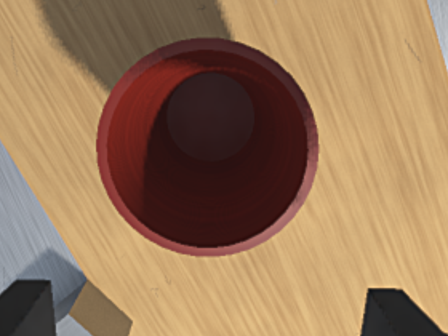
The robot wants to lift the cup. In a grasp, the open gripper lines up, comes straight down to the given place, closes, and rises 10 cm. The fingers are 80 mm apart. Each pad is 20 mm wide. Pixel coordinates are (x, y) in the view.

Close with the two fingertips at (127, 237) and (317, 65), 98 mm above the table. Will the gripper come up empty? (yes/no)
yes
